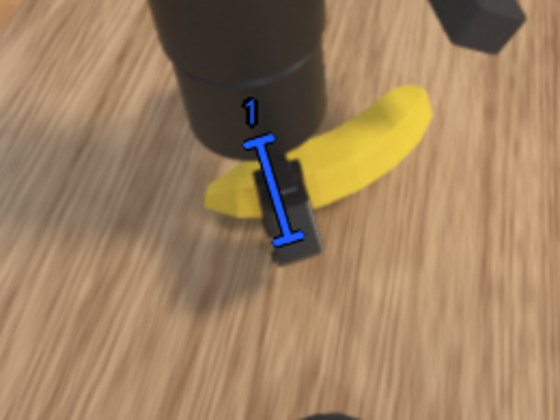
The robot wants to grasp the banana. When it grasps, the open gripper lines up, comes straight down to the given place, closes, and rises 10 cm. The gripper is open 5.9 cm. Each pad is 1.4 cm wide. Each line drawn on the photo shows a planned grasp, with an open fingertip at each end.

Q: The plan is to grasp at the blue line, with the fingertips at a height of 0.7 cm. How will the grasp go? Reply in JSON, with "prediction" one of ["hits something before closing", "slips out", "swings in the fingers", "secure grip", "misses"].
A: {"prediction": "secure grip"}
